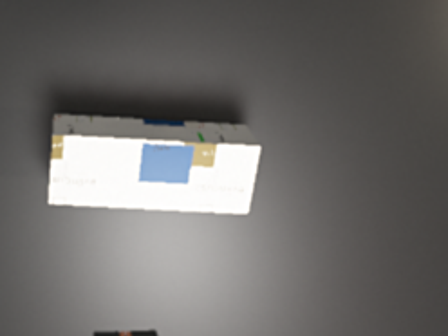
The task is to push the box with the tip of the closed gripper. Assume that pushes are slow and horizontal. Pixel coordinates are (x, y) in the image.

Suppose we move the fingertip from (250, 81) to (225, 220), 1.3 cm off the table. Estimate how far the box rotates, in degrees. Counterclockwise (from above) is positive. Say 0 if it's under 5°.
-45
